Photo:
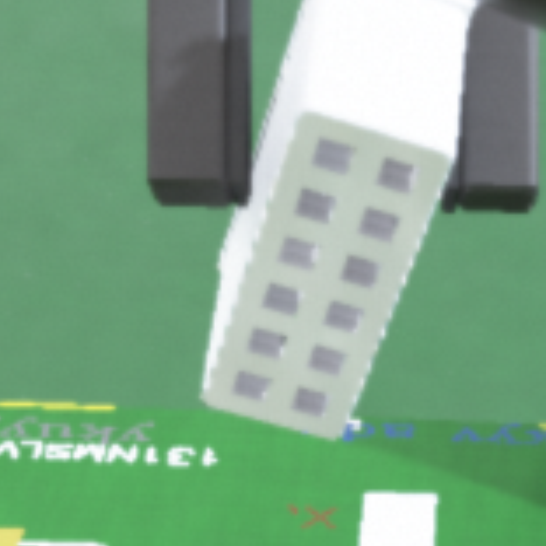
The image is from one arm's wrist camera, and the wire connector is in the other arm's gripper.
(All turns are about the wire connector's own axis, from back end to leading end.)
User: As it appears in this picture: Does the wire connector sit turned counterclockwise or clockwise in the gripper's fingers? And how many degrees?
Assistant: 17 degrees clockwise
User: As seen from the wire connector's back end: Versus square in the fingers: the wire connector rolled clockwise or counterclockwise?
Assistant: counterclockwise
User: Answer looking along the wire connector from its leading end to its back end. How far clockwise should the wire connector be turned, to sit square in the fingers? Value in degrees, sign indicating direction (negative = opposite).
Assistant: -17
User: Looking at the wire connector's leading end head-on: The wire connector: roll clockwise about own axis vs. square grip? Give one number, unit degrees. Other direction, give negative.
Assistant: 17
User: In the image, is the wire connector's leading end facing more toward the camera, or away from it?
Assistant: toward
